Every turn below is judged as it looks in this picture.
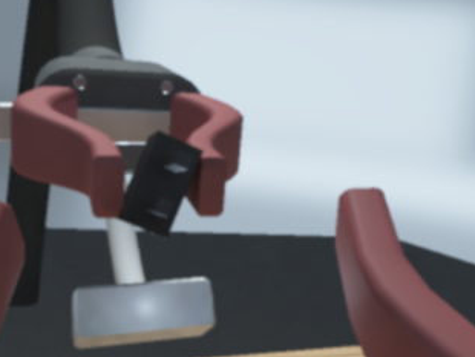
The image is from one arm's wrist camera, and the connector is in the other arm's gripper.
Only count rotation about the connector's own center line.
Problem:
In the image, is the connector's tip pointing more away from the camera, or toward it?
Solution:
toward

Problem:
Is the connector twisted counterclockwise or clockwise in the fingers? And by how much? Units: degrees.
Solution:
clockwise, 23°

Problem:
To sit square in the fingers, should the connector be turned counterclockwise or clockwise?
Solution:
counterclockwise
